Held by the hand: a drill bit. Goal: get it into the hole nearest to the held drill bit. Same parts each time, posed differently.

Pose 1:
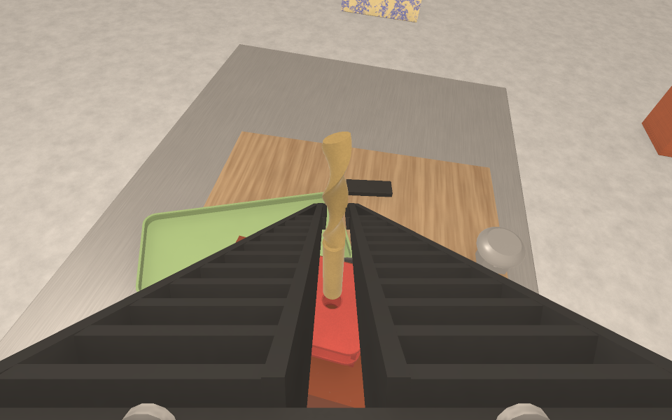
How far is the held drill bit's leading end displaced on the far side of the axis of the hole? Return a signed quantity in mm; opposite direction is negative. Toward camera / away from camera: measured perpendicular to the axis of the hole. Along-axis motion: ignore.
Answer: -7.6
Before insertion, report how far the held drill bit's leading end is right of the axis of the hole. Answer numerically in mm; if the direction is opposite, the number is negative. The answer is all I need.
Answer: -0.5

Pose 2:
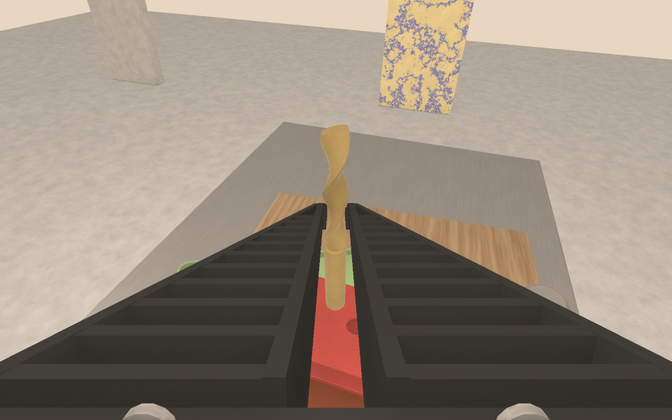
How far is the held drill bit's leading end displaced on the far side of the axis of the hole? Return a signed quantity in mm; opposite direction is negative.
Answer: -4.1
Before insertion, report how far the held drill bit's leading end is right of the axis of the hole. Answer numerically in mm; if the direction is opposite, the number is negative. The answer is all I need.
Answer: -13.0

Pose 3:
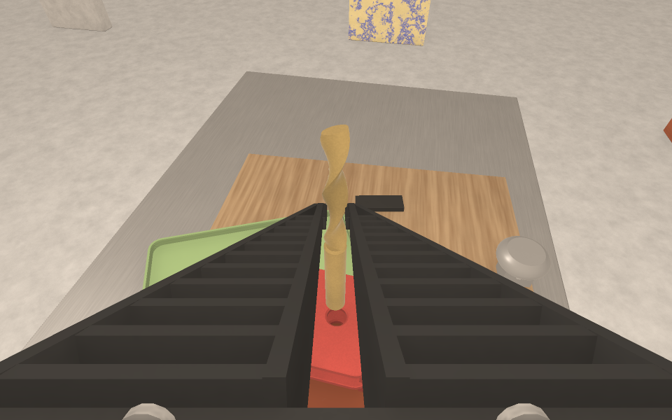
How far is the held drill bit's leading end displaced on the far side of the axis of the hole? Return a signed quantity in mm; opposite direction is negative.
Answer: 1.9
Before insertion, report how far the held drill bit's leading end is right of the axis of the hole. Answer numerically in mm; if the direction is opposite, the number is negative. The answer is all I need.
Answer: -0.8

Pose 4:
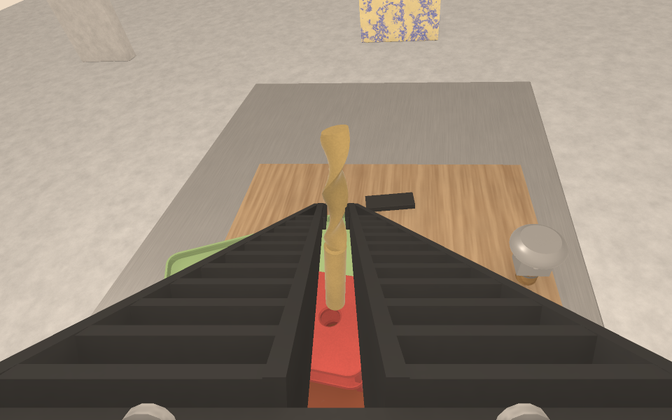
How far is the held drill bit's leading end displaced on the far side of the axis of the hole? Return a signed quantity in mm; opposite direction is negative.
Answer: 1.7
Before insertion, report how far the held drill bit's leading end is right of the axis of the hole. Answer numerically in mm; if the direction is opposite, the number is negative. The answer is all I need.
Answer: 4.5

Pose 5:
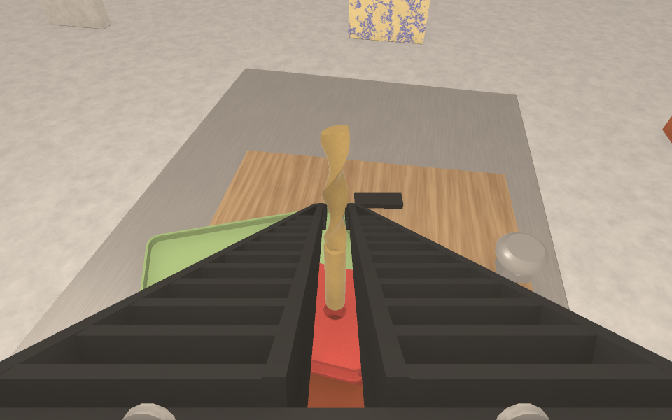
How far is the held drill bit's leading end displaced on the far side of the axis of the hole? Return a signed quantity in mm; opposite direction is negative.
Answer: -0.2
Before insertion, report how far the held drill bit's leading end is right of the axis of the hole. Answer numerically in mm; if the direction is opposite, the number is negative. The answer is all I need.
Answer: 0.0

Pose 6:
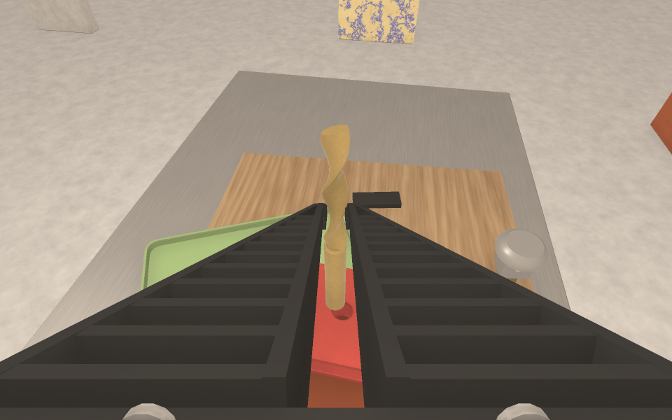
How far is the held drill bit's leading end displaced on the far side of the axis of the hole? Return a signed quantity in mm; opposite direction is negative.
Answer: -0.1
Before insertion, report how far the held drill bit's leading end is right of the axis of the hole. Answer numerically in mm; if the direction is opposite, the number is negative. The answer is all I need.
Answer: -4.2

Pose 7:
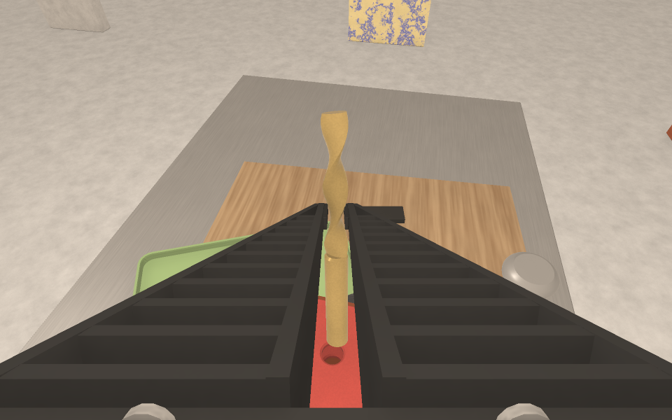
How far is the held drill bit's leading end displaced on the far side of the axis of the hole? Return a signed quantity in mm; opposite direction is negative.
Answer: 0.4
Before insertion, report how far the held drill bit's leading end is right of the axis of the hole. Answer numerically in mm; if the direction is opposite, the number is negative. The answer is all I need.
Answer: 2.4

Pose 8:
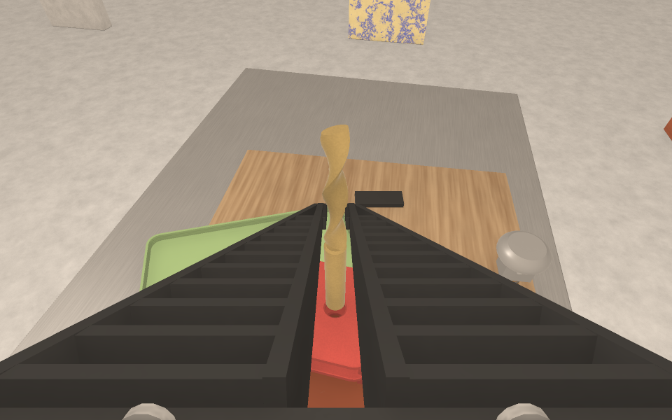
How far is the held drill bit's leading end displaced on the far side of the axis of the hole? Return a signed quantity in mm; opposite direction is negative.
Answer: 0.0
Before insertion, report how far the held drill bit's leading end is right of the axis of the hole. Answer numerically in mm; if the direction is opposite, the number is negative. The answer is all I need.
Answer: 0.0
